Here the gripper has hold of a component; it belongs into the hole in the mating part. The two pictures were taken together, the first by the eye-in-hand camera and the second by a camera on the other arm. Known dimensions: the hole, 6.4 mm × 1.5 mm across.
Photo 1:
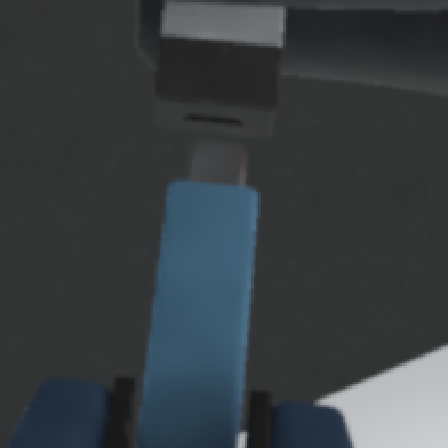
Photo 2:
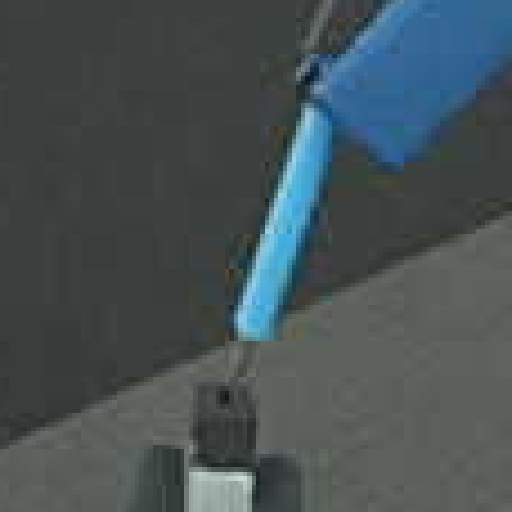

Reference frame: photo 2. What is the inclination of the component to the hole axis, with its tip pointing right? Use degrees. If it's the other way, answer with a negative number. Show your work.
Tip at (235, 375)
30 mm back along its center line: (309, 157)
If it were straight, that would be at (258, 146)
The difference has a component of 51.8 px right
At about 7.72 px/mm, that's 51.8 / 7.72 = 6.7 mm
Its back end leans asin(6.7 / 30) = 13° that way, so its tip points left
So: -13
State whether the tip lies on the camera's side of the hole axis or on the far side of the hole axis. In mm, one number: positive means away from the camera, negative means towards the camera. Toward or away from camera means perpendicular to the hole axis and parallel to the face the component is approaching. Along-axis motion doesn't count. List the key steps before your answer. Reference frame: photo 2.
Photo 2: tip at (235, 375), hole at (225, 397)
Photo 1: tip at (218, 144), hole at (213, 119)
Let g be the gap along the axis, d the offset away from photo 2's camera, and s the offset to the right in photo 2
s ≈ 1.0 mm
In photo 2 it looks 2.8 mm out along the axis: 0.95 g + 0.31 d = 2.8
In photo 1 it looks 0.7 mm across the axis (right is positive): -1.0 d + 0.08 s = 0.7
Solving: g = 3.1 mm, d = -0.6 mm
So: -0.6
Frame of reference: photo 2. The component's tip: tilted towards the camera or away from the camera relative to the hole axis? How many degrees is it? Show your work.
If it were straight, the component would be seen about 73° from end-on
It's seen about 75° from end-on
Its back end leans 75 - 73 = 2° away from the camera, so its tip points towards the camera
So: towards, 2°
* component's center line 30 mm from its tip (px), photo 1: (191, 407)
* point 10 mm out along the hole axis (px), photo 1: (204, 208)
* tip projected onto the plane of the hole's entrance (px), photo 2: (233, 399)
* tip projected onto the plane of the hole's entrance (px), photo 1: (221, 116)
